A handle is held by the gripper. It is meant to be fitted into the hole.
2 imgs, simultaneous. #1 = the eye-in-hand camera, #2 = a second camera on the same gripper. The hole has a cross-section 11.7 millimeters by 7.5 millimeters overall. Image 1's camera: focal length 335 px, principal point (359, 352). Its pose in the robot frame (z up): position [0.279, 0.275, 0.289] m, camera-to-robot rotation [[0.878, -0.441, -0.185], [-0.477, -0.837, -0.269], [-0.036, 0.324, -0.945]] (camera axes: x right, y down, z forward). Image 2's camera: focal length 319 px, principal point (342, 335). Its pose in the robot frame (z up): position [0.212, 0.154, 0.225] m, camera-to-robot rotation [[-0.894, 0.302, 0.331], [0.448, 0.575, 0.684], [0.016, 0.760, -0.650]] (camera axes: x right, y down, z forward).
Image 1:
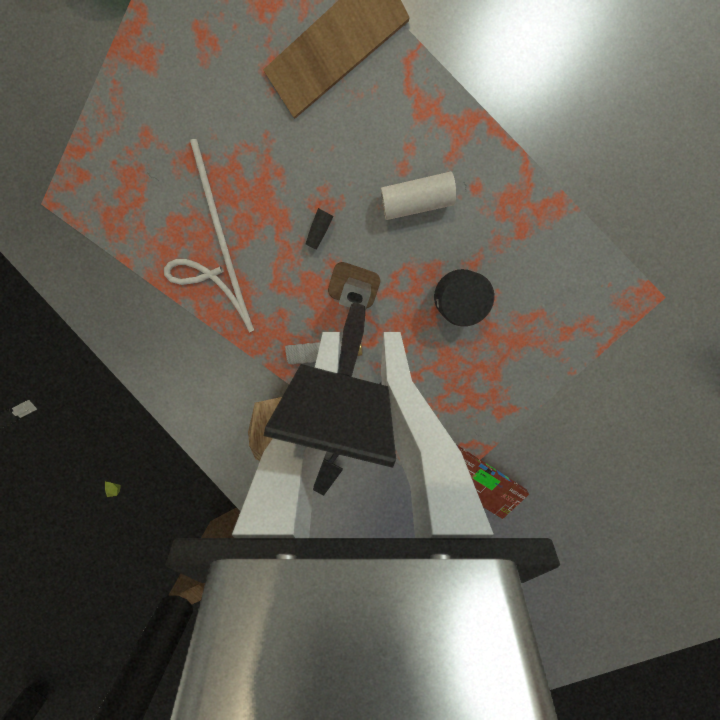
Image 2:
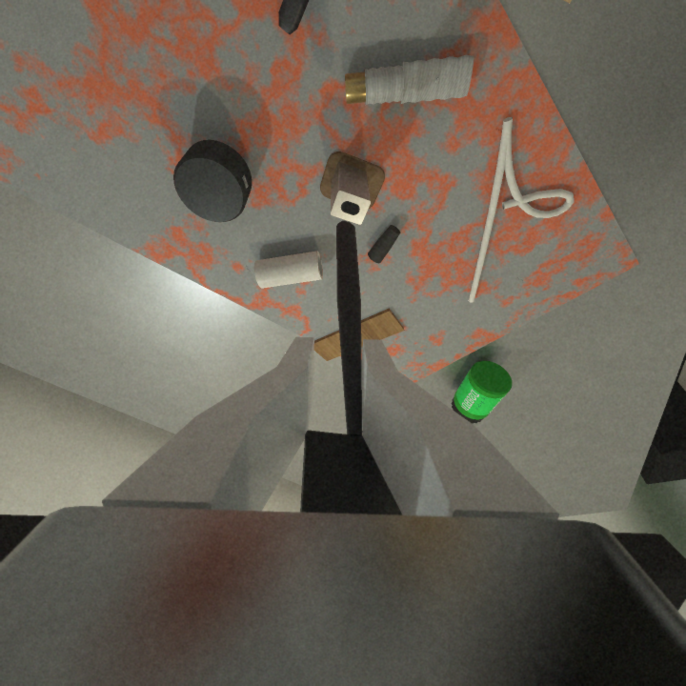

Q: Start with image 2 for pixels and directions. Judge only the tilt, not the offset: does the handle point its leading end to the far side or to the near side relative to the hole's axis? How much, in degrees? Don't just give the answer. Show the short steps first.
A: If it were straight, the handle would be seen about 30° from end-on
It's seen about 30° from end-on
Its tail end leans 30 - 30 = 0°
Final answer: 0°

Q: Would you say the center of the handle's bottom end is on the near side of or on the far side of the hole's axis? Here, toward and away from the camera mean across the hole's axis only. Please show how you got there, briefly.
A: Leading end at (345, 224), hole at (350, 208)
Gap along the axis ≈ 22.3 mm
Pushed straight in, it lands at (344, 204)
Its miss has a component of 4.4 px to the near side
Scale that way ≈ 1.61 px/mm
Offset = 4.4 / 1.61 = 2.7 mm
Final answer: Near side

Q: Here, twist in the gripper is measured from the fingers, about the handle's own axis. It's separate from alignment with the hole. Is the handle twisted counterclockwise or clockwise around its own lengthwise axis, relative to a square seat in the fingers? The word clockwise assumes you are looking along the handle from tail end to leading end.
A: Clockwise
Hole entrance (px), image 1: (354, 297)
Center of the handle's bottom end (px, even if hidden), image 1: (358, 307)
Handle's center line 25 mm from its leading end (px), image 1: (356, 315)
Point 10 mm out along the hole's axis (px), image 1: (354, 300)
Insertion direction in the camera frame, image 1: [0.04, -0.32, 0.95]
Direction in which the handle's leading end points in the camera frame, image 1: [0.04, -0.32, 0.95]
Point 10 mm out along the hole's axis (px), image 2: (350, 216)
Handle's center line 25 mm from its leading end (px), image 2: (346, 251)
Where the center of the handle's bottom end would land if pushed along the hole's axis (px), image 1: (359, 301)
